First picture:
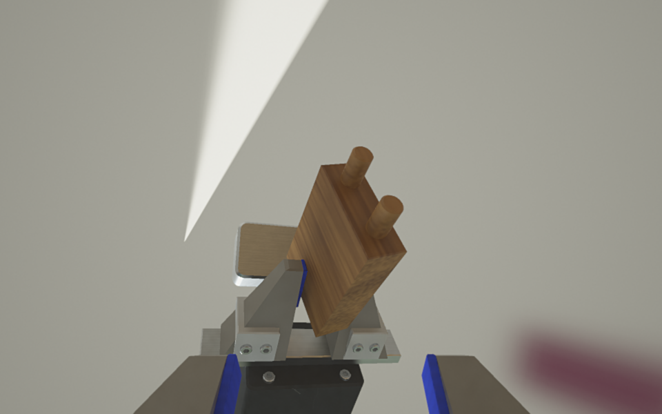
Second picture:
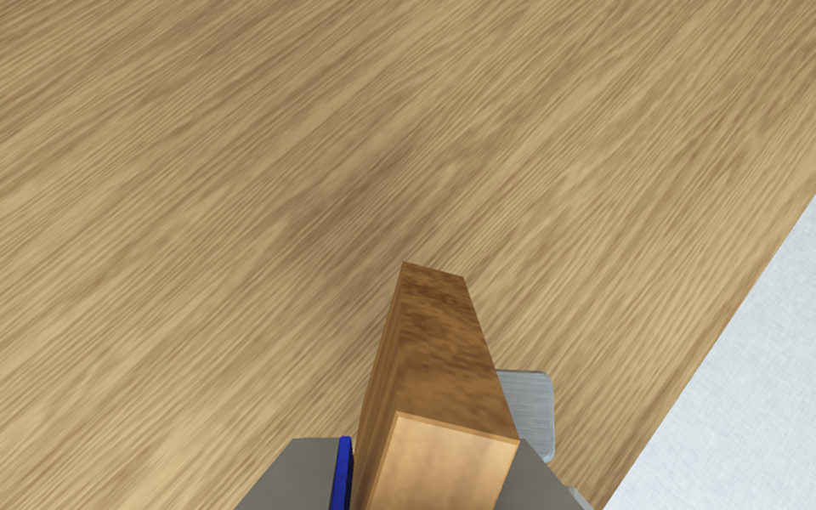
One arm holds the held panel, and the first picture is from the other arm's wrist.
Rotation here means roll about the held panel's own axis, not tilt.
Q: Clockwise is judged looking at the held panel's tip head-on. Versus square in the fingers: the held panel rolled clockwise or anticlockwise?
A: anticlockwise
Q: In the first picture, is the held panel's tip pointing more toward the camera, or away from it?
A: toward
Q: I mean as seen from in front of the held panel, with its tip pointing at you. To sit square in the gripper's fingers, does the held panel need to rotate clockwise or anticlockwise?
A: clockwise
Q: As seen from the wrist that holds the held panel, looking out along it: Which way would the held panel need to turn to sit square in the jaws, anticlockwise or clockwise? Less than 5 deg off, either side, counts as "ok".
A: anticlockwise
